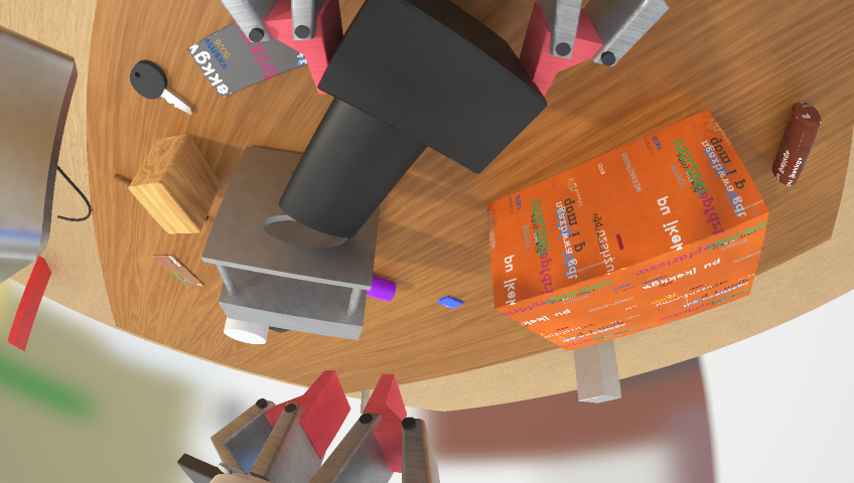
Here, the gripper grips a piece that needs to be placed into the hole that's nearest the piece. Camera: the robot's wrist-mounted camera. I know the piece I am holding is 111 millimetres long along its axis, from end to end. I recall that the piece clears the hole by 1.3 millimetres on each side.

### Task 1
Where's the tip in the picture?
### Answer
(317, 218)
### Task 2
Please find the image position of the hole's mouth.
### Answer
(304, 230)
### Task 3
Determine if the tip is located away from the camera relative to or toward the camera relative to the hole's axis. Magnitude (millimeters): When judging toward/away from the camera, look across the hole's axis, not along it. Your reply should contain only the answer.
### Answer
Away, 0.7 mm
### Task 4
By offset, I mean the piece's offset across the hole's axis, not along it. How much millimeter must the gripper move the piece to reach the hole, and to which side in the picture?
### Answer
6.7 mm to the left
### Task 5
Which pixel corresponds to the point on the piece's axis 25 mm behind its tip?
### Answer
(339, 184)
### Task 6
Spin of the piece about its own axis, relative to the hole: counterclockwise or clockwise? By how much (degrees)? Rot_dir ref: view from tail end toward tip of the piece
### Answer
0°
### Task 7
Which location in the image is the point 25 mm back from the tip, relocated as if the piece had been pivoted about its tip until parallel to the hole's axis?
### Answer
(319, 185)
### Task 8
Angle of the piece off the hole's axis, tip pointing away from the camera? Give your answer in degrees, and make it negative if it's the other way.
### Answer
-6
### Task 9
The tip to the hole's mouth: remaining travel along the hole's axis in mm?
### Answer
9.9 mm
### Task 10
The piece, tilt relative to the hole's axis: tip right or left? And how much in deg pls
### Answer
Left, 21°
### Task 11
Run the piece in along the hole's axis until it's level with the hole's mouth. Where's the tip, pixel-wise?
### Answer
(317, 229)
